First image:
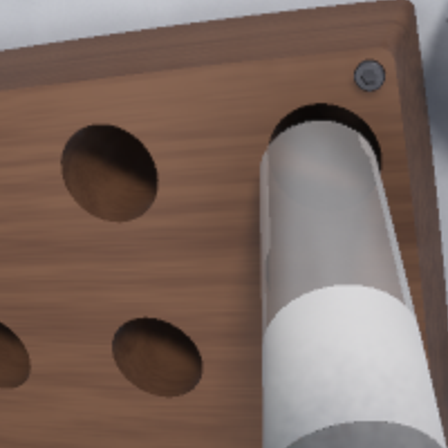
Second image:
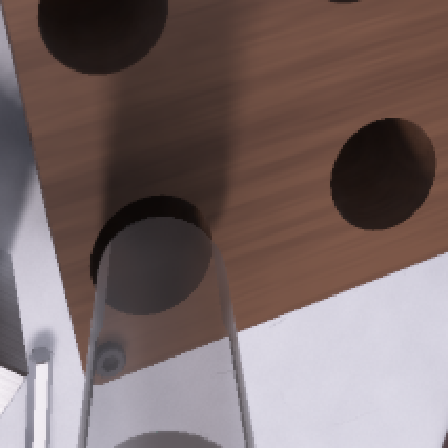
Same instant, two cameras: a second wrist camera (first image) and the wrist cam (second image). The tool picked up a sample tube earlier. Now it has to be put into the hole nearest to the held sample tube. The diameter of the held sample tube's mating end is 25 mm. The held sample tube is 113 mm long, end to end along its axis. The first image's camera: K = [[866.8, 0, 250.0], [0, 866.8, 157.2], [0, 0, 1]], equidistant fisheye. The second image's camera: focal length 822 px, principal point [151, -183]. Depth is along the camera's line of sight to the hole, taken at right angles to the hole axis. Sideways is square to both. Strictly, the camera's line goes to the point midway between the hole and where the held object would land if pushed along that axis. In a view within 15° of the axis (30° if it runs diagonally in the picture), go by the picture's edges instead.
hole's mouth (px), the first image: [324, 158]
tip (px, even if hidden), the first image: [318, 171]
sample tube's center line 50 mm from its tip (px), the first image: [338, 323]
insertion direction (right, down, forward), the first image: [0.26, -0.37, 0.89]
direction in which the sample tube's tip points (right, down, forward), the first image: [0.00, -0.48, 0.88]
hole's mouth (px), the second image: [152, 255]
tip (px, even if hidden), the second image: [162, 278]
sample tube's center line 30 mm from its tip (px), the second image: [164, 386]
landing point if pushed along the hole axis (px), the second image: [152, 255]
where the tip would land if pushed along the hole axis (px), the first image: [324, 158]

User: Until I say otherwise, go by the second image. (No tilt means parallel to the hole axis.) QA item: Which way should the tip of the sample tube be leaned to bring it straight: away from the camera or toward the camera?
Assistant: The tip should be leaned 11° toward the camera.

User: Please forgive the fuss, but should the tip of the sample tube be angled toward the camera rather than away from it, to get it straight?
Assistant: Yes

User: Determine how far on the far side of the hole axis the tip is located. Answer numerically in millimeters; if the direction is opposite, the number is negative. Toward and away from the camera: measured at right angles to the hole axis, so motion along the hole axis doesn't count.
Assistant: 0.0

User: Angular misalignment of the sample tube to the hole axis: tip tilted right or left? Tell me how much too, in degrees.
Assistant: right, 12 degrees
